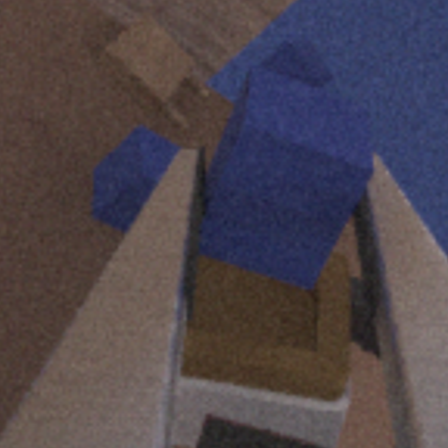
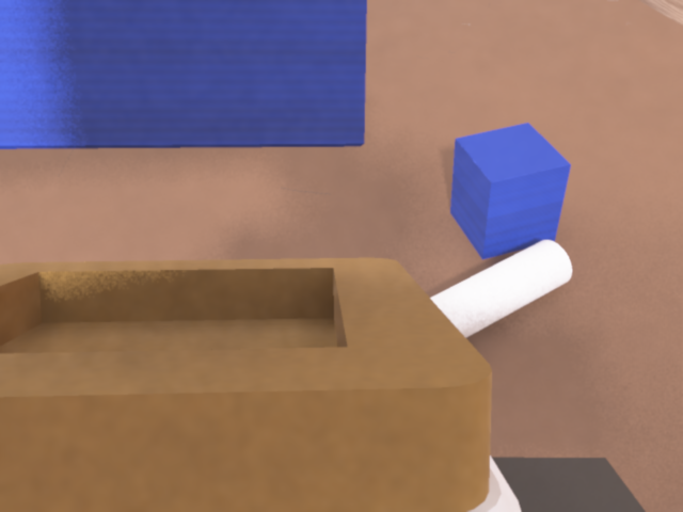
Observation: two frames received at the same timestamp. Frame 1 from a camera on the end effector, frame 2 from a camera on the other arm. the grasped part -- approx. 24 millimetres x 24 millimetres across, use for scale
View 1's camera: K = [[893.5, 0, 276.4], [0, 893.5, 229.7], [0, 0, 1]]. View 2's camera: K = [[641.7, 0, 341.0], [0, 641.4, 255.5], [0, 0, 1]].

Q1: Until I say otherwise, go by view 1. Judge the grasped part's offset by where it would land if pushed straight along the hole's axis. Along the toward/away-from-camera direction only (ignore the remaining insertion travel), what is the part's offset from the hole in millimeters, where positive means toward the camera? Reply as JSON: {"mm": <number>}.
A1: {"mm": -2.5}
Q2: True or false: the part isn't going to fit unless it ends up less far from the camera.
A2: True
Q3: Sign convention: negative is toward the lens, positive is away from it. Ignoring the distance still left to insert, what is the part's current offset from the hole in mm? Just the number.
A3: 2.5
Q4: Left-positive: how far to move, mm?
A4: -2.0 mm
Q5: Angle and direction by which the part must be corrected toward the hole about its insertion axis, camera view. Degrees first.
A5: 2.1° clockwise
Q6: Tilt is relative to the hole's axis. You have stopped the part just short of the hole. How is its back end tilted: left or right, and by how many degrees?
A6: Right, 11.5°
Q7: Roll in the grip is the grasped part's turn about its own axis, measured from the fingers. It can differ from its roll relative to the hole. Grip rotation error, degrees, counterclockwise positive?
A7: -2.5°
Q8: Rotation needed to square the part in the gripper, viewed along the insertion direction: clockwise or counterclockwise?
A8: Counterclockwise
